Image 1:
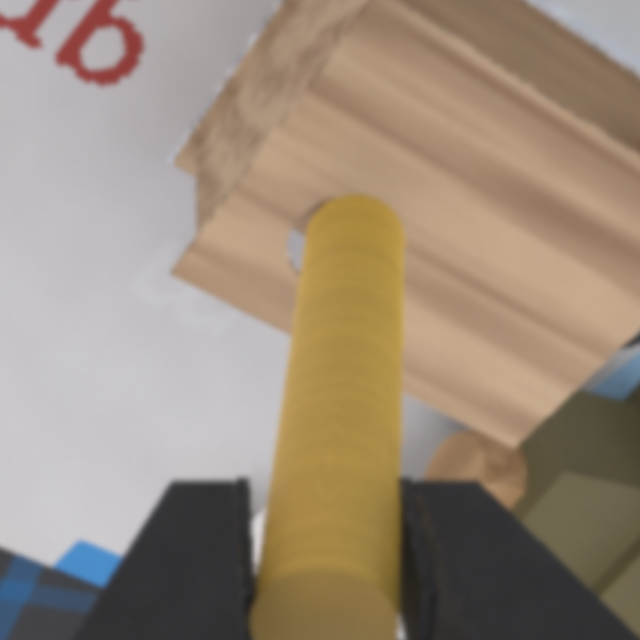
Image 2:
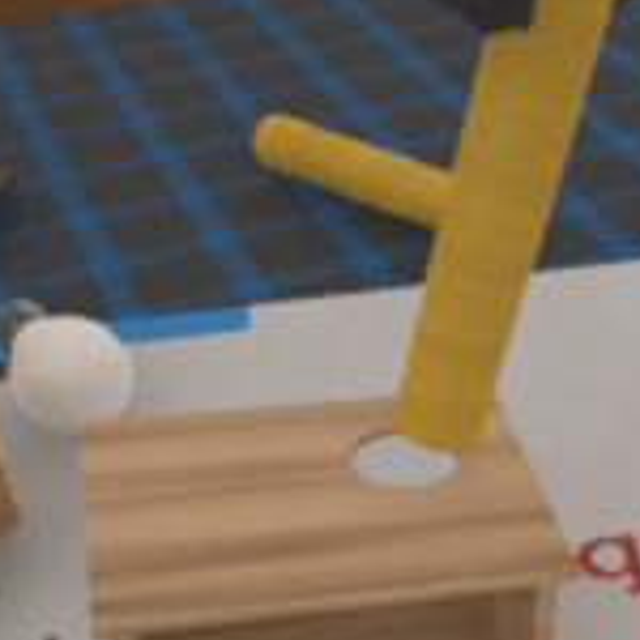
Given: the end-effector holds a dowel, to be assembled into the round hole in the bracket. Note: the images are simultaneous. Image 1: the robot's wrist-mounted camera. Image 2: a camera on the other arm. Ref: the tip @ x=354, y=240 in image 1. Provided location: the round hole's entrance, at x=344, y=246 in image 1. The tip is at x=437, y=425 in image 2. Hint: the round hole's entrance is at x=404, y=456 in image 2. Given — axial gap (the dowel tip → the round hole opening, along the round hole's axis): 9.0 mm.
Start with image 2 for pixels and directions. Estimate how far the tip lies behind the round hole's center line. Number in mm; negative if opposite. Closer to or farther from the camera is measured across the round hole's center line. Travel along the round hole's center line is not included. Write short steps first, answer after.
Image 2: tip at x=437, y=425, round hole at x=404, y=456
Image 1: tip at x=354, y=240, round hole at x=344, y=246
Let g be the gap along the axis, d the offset away from image 2's camera, and s the offset to the right in image 2
s ≈ 4.9 mm
In image 2 it looks 4.6 mm out along the axis: 0.84 g + 0.55 d - 0.01 s = 4.6
In image 1 it looks 1.4 mm across the axis (right is positive): -0.81 d - 0.58 s = 1.4
Solving: g = 9.0 mm, d = -5.2 mm
Final answer: -5.2

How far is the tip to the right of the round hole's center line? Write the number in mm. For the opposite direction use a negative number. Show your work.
Tip at x=437, y=425, round hole at x=404, y=456
Gap along the axis ≈ 9.0 mm
Pushed straight in, it lands at x=436, y=476
Its miss has a component of 32.4 px to the right
Scale that way ≈ 6.68 px/mm
Offset = 32.4 / 6.68 = 4.9 mm
Final answer: +4.9

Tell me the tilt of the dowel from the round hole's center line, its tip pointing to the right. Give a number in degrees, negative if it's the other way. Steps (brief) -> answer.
Tip at x=437, y=425
50 mm back along its center line: x=527, y=97
If it were straight, that would be at x=443, y=78
The difference has a component of 83.9 px to the right
At about 8.12 px/mm, that's 83.9 / 8.12 = 10.3 mm
Its tail end leans asin(10.3 / 50) = 12° that way, so its tip points to the left
Final answer: -12

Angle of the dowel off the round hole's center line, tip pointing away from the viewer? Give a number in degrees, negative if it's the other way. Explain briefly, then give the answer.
If it were straight, the dowel would be seen about 58° from end-on
It's seen about 57° from end-on
Its tail end leans 58 - 57 = 1° toward the viewer, so its tip points away from the viewer
Final answer: +1
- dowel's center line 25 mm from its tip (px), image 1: x=347, y=328
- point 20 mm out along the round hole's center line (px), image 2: x=404, y=338
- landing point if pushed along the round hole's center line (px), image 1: x=349, y=203

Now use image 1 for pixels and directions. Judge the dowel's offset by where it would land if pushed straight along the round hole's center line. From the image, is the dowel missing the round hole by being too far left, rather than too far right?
No
